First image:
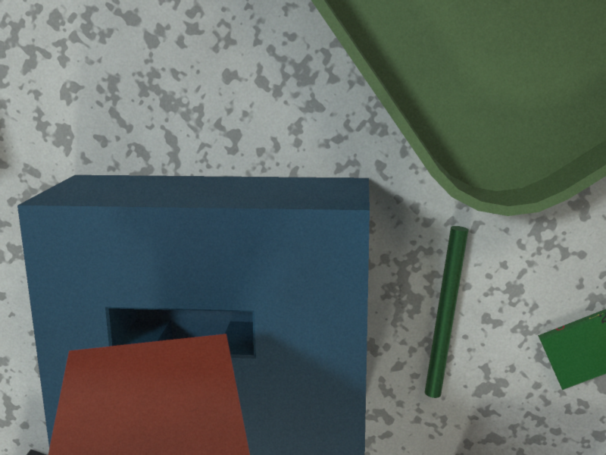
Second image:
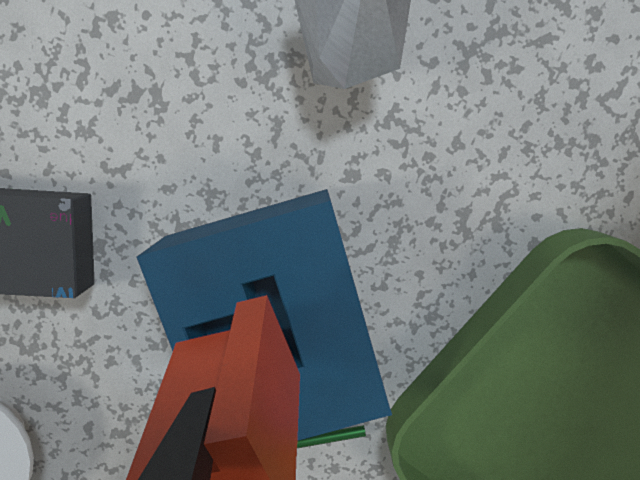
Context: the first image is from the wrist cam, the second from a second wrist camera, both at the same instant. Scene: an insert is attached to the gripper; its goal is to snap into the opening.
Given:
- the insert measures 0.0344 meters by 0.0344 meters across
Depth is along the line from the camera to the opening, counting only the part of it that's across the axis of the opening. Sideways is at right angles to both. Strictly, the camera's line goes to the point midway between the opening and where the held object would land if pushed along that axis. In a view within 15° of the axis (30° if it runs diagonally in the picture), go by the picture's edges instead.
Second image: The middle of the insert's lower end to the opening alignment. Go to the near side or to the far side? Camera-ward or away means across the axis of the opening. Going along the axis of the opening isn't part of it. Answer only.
Far side
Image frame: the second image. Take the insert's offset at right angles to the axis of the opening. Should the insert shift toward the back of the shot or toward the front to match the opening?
Toward the back
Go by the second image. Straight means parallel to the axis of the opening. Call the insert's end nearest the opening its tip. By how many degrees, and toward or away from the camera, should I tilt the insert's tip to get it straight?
16.6 degrees, away from the camera.
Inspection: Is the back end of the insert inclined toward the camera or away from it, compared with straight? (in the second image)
The back end is inclined 16.6° away from the camera.
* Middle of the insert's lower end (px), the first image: (155, 405)
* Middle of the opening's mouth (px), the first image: (183, 377)
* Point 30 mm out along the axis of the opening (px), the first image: (148, 446)
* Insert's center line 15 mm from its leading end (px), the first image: (156, 448)
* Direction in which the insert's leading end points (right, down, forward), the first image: [-0.20, -0.37, 0.91]
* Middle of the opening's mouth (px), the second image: (240, 336)
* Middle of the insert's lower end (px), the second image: (234, 348)
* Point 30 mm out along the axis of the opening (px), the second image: (226, 377)
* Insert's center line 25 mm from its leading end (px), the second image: (221, 409)
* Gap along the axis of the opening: 16 mm
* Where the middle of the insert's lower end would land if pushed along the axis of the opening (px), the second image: (240, 329)
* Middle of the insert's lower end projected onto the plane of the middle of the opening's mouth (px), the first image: (173, 373)
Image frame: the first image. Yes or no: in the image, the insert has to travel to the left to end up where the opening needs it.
No
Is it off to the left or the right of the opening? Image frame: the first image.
left
